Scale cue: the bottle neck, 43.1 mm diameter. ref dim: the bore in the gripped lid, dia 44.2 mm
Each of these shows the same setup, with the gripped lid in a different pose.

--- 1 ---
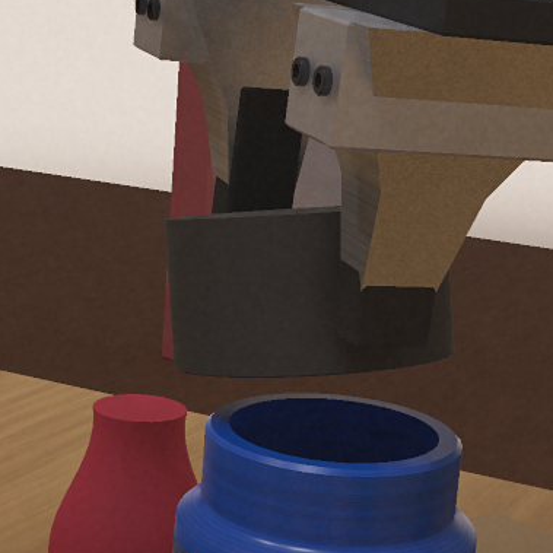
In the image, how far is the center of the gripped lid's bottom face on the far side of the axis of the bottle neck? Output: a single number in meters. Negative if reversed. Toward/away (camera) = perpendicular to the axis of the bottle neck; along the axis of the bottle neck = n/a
0.0087
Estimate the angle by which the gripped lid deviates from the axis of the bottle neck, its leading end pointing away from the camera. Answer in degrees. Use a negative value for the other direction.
-8
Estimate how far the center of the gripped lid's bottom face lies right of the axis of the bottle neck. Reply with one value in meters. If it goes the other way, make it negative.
-0.0044

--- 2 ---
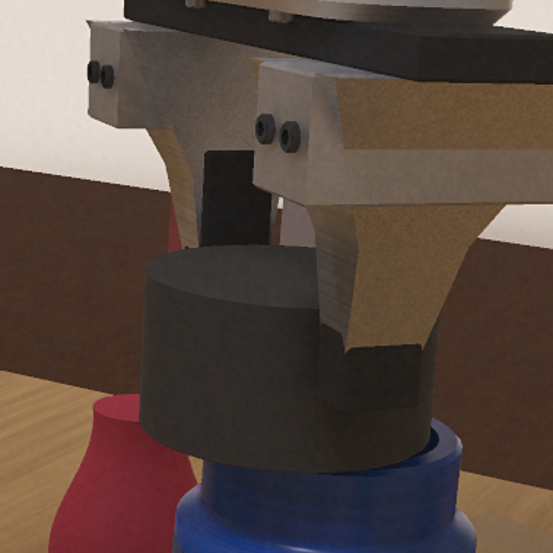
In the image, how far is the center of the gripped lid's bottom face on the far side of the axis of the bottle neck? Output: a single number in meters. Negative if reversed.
-0.0042
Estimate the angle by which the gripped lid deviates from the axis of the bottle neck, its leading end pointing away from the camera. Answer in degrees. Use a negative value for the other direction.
0
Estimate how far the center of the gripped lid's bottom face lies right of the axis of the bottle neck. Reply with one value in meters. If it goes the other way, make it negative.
-0.0083

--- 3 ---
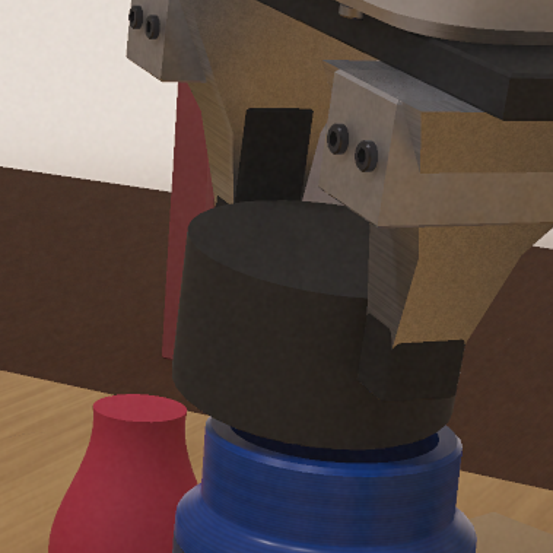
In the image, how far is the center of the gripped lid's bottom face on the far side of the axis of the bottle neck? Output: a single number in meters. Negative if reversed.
0.0046
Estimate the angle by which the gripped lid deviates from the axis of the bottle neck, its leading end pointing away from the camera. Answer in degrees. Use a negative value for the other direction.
7
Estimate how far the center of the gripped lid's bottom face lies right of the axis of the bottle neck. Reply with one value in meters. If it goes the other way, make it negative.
-0.0042

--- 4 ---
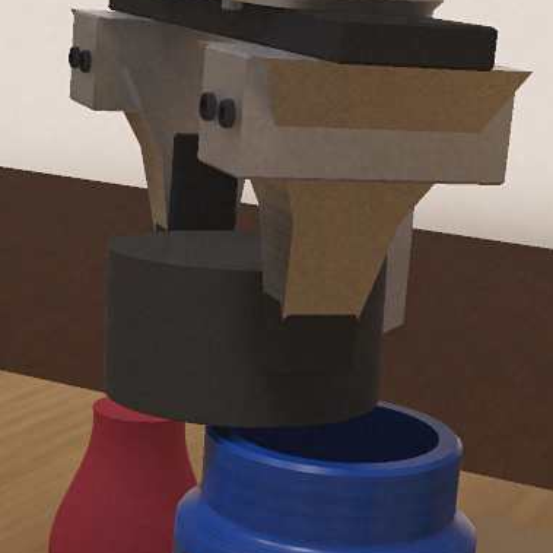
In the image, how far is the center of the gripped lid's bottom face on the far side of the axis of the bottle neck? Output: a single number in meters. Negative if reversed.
0.0113
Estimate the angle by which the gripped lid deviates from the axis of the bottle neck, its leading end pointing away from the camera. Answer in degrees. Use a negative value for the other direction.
-3
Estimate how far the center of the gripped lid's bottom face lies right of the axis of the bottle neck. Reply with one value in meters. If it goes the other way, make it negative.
-0.0163

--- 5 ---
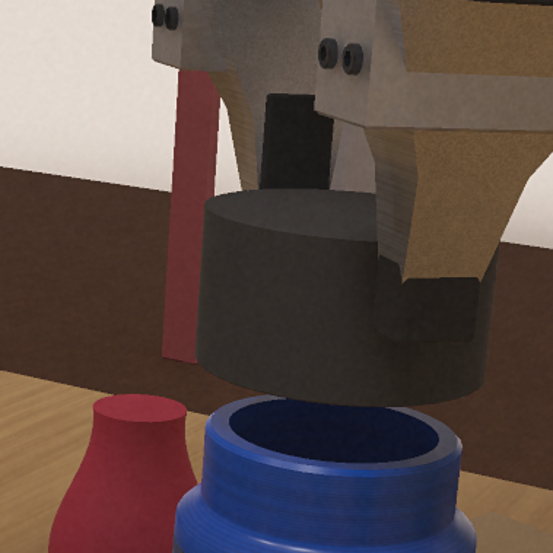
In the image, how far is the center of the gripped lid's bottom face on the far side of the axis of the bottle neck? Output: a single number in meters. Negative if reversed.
0.0000
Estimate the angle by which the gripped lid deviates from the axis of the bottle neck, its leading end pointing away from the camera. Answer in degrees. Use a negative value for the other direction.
0
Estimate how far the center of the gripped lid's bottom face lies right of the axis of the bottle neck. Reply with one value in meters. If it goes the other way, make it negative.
0.0000

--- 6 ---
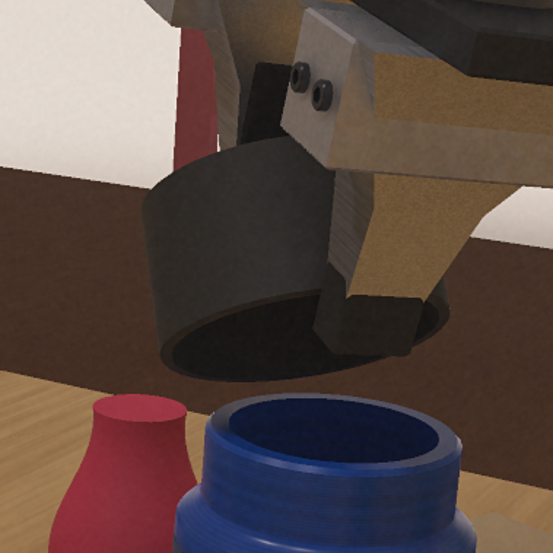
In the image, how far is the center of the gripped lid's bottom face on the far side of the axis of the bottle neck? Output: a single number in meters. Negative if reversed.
-0.0032
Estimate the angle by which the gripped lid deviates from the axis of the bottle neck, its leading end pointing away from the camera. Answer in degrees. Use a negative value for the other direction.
-31
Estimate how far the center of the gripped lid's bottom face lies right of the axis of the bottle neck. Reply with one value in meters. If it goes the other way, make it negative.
-0.0059

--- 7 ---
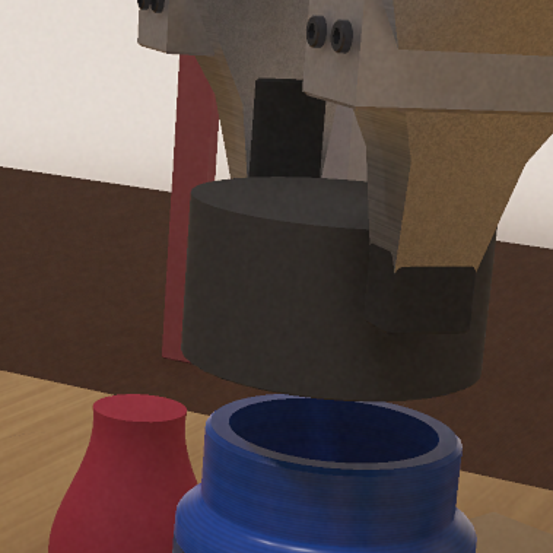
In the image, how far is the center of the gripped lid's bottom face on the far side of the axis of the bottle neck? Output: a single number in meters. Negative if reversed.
-0.0086
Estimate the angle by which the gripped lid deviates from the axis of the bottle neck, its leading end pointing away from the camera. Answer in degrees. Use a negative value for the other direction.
0
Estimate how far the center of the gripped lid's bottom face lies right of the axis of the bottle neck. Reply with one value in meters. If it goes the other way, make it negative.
-0.0015
